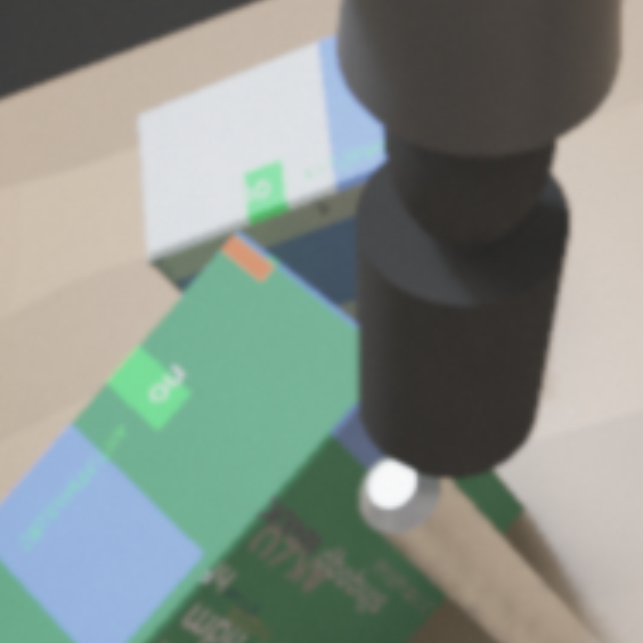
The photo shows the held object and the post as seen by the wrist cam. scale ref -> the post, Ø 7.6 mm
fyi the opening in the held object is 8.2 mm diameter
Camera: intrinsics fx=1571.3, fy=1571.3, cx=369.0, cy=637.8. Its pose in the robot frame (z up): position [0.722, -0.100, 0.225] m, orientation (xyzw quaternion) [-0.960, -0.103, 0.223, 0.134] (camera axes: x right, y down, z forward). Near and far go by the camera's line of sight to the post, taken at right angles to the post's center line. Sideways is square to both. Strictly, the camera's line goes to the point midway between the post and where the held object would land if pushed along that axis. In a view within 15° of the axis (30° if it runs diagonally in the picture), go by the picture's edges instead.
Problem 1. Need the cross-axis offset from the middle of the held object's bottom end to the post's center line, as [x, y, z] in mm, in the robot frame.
[-5.3, -5.9, 0.0]

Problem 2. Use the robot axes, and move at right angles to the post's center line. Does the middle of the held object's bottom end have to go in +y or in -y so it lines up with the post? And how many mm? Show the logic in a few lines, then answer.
Move right ≈ -7.9 mm, along [0.60, 0.80, 0.00]
Move away from the camera ≈ 0.7 mm, along [-0.80, 0.60, 0.00]
y: -7.9 × 0.8 + 0.7 × 0.6 = -5.9 mm
=> -y, 5.9 mm

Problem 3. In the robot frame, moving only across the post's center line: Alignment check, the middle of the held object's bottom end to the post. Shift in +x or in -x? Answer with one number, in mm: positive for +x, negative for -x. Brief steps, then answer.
Move right ≈ -7.9 mm, along [0.60, 0.80, 0.00]
Move away from the camera ≈ 0.7 mm, along [-0.80, 0.60, 0.00]
x: -7.9 × 0.6 + 0.7 × -0.8 = -5.3 mm
=> -5.3

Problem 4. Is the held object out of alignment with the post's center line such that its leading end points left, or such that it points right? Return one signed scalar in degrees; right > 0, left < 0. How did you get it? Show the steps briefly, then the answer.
Leading end at (448, 402)
30 mm back along its center line: (469, 143)
If it were straight, that would be at (283, 203)
The difference has a component of 177.9 px right
At about 15.66 px/mm, that's 177.9 / 15.66 = 11.4 mm
Its rear end leans asin(11.4 / 30) = 22° that way, so its leading end points left
=> -22

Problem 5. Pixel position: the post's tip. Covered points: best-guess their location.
(392, 484)

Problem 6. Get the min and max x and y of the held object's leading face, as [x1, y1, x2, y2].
[357, 328, 538, 480]

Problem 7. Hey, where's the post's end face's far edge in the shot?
(379, 469)

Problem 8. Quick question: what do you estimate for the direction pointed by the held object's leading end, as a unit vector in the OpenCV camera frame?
[0.00, 0.42, 0.91]

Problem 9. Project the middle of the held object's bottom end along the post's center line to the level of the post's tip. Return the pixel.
(466, 425)

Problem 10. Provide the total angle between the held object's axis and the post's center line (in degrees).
24 degrees
